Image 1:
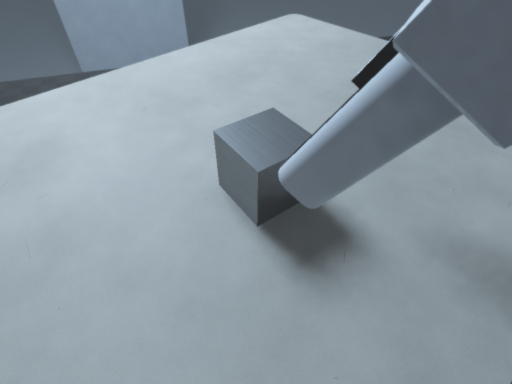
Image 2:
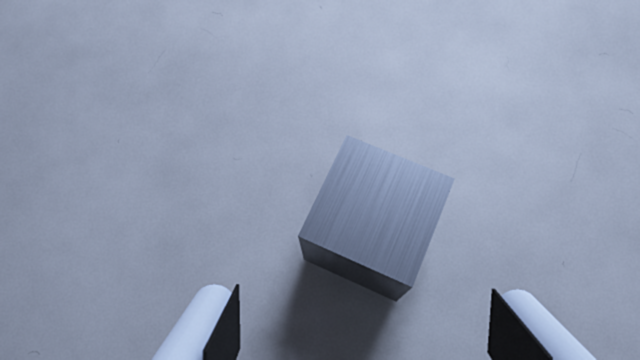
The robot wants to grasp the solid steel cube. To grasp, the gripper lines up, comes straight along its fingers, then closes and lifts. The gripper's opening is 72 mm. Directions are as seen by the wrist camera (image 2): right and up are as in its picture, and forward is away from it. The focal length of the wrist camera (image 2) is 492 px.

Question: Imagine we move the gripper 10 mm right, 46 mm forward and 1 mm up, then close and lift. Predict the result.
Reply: It slips out as the fingers close.

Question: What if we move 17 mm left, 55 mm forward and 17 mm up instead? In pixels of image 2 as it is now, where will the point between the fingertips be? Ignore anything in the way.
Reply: [309, 237]

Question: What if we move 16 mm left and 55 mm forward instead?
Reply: [312, 279]
